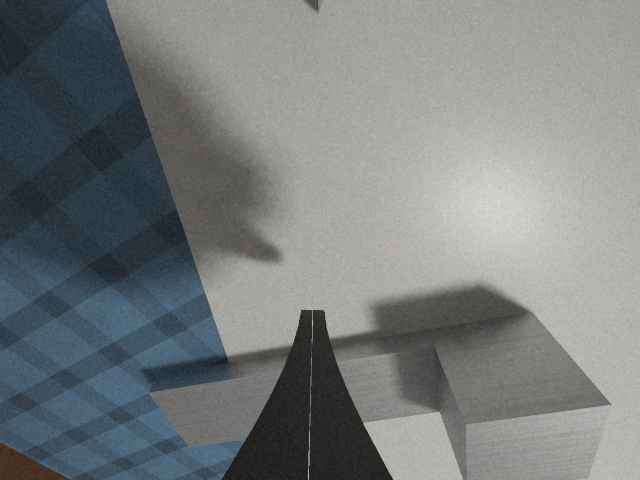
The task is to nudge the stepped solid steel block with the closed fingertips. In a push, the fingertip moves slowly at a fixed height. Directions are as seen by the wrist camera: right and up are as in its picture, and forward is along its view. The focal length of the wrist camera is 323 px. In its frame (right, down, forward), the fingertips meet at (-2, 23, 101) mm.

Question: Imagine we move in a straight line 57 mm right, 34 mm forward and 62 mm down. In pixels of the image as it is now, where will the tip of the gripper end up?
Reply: (449, 444)

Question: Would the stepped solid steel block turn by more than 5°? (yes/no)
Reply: no

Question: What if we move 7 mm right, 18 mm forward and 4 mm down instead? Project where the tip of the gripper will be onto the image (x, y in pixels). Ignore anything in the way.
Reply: (333, 314)

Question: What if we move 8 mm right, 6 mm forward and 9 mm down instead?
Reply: (338, 339)

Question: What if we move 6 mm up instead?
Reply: (312, 294)

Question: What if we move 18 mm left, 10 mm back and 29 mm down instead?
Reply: (249, 424)

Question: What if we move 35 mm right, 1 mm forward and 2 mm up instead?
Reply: (422, 308)

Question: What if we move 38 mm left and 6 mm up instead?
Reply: (190, 297)

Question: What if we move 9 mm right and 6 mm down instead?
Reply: (342, 334)
